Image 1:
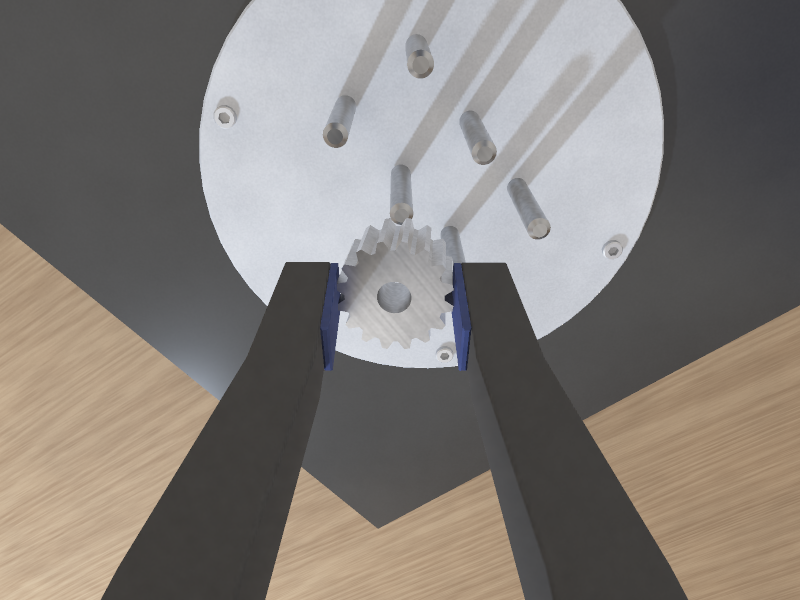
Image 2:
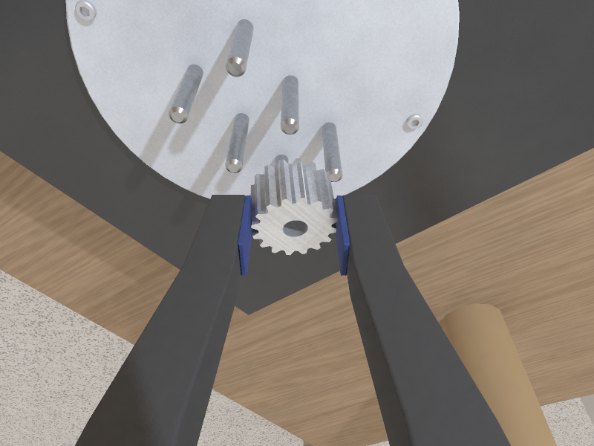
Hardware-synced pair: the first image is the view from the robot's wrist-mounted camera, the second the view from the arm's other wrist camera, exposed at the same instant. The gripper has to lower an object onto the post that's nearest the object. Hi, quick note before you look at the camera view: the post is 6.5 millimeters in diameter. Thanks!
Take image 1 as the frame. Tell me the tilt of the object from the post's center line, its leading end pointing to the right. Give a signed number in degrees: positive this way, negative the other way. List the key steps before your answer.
Leading end at (399, 268)
10 mm back along its center line: (396, 287)
If it were straight, that would be at (400, 291)
The difference has a component of 3.7 px to the left
At about 4.8 px/mm, that's 3.7 / 4.8 = 0.8 mm
Its tail end leans asin(0.8 / 10) = 5° that way, so its leading end points to the right
Final answer: 5
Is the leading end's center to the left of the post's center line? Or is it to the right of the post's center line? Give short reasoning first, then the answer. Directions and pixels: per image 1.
Leading end at (399, 268), post at (401, 215)
Gap along the axis ≈ 32.8 mm
Pushed straight on, it lands at (399, 213)
Its miss has a component of 2.3 px to the left
Scale that way ≈ 3.66 px/mm
Offset = 2.3 / 3.66 = 0.6 mm
Final answer: Left
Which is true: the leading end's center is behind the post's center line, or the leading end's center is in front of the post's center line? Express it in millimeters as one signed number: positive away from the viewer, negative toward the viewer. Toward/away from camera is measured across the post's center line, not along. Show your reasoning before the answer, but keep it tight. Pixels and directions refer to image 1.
Image 1: leading end at (399, 268), post at (401, 215)
Image 2: leading end at (291, 189), post at (289, 128)
Let g be the gap along the axis, d the offset away from image 1's camera, and s the offset to the right in image 1
s ≈ -0.6 mm
In image 1 it looks 11.8 mm out along the axis: 0.38 g + 0.93 d = 11.8
In image 2 it looks 17.5 mm out along the axis: 0.52 g - 0.86 d + 0.03 s = 17.5
Solving: g = 32.6 mm, d = -0.6 mm
Final answer: -0.6
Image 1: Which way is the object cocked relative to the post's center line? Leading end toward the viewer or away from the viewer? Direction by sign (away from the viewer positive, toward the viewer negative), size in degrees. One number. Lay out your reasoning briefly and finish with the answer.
Leading end at (399, 268)
10 mm back along its center line: (396, 287)
If it were straight, that would be at (400, 291)
The difference has a component of 3.9 px toward the viewer
At about 4.18 px/mm, that's 3.9 / 4.18 = 0.9 mm
Its tail end leans asin(0.9 / 10) = 5° that way, so its leading end points away from the viewer
Final answer: 5
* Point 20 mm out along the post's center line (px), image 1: (402, 246)
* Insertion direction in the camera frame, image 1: [-0.01, -0.51, 0.86]
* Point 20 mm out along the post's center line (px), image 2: (289, 162)
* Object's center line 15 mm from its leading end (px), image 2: (295, 227)
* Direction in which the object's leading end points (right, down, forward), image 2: [-0.08, -0.75, 0.65]
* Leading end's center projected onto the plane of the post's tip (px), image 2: (291, 130)
